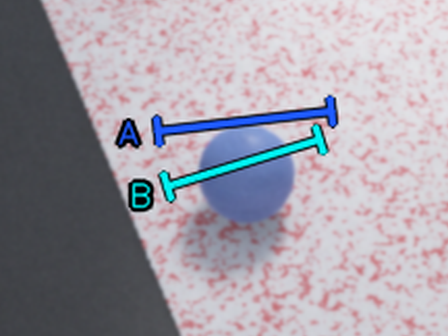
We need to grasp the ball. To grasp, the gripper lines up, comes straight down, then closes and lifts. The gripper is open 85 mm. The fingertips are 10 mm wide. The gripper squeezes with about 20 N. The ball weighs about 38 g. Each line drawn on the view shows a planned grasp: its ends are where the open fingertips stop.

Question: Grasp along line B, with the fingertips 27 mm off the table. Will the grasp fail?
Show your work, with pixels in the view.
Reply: Open fingertips: [167, 186] and [319, 139]
Way in: clear.
The fingers overlap it by 22 mm from their tips.
Width at the pads: 48 mm
Once gripped, the pads press on it about 10° from head-on.
Weight: about 38 g
Center of mass: [246, 173], 5 mm horizontally from the middle of where it's gripped
The pads can hold that.
Answer: No.
